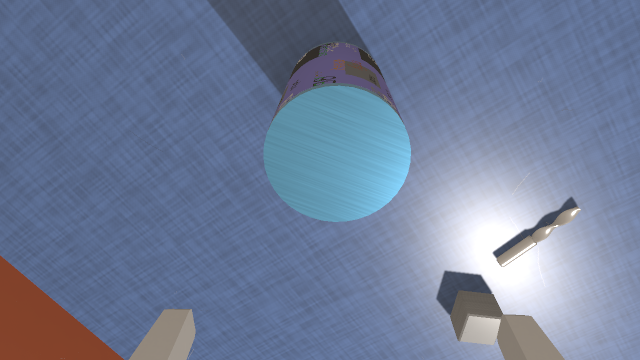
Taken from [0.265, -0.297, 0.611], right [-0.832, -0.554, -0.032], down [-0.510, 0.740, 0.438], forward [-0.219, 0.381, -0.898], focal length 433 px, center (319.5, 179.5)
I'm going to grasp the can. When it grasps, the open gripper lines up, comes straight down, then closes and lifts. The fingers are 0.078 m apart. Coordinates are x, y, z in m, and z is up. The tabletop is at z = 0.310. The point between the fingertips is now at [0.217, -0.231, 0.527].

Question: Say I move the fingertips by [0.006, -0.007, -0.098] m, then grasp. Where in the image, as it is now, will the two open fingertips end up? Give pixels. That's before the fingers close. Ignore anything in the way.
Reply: [252, 147] and [426, 148]

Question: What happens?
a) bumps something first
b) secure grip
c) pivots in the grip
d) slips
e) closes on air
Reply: b
